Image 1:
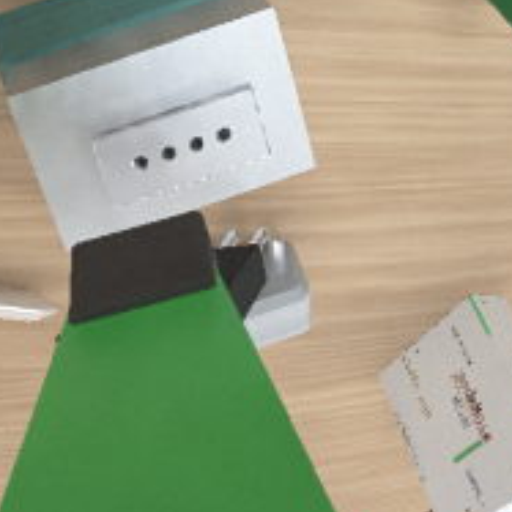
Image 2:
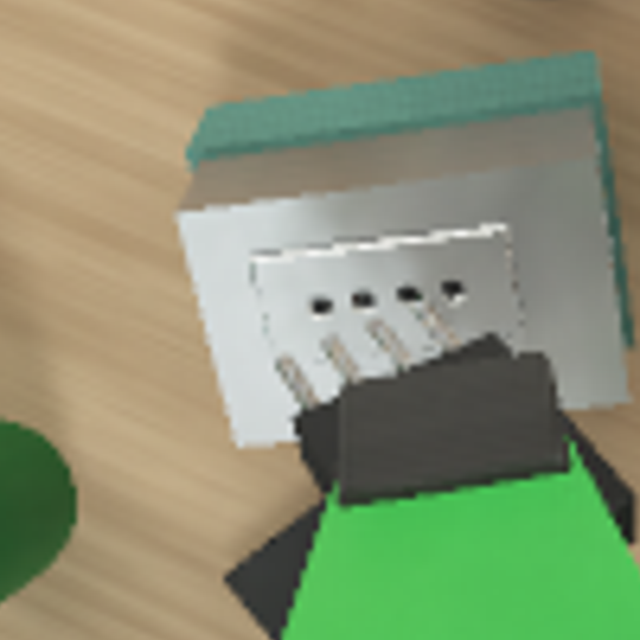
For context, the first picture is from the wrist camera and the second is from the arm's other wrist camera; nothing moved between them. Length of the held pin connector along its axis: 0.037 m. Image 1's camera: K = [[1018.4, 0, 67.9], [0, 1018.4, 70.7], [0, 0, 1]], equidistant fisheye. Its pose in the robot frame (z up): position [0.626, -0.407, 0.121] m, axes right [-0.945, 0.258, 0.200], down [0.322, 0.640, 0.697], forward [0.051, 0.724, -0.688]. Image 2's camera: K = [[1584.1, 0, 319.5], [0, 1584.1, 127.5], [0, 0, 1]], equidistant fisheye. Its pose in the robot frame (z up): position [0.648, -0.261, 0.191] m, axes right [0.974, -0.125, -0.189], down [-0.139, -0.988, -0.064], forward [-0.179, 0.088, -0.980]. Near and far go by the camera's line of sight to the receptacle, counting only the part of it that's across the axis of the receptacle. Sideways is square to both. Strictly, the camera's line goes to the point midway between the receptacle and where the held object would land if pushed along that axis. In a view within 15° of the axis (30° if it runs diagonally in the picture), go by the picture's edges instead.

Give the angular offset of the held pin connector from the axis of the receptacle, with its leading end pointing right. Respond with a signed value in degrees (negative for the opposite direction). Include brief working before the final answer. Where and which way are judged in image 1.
Leading end at (219, 237)
10 mm back along its center line: (199, 265)
If it were straight, that would be at (232, 269)
The difference has a component of 29.1 px left
At about 6.59 px/mm, that's 29.1 / 6.59 = 4.4 mm
Its tail end leans asin(4.4 / 10) = 26° that way, so its leading end points right
Answer: 26
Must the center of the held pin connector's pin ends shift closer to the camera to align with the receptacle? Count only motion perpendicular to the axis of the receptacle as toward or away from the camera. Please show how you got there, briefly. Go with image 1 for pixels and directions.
Image 1: leading end at (219, 237), receptacle at (183, 149)
Image 2: leading end at (353, 334), receptacle at (386, 299)
Let g be the gap along the axis, d the offset away from image 1's camera, and s the offset to the right in image 1
s ≈ 0.1 mm
In image 1 it looks 15.4 mm out along the axis: 0.44 g + 0.9 d = 15.4
In image 2 it looks 4.0 mm out along the axis: 0.48 g - 0.81 d + 0.33 s = 4.0
Solving: g = 20.4 mm, d = 7.2 mm
Answer: Yes
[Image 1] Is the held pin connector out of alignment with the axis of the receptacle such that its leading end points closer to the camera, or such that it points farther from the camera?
Farther
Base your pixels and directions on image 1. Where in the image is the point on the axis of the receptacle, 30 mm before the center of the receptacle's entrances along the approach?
(216, 232)
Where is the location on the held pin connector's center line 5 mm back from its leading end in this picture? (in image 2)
(373, 362)
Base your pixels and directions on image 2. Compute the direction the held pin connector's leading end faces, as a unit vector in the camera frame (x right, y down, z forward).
[-0.38, -0.44, 0.81]
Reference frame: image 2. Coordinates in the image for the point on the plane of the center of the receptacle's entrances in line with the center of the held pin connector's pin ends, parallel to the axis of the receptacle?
(370, 244)
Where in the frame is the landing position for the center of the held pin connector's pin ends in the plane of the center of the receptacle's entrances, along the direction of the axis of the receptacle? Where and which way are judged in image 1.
(197, 182)
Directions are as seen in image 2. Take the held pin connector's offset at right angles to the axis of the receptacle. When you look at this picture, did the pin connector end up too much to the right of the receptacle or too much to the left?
left
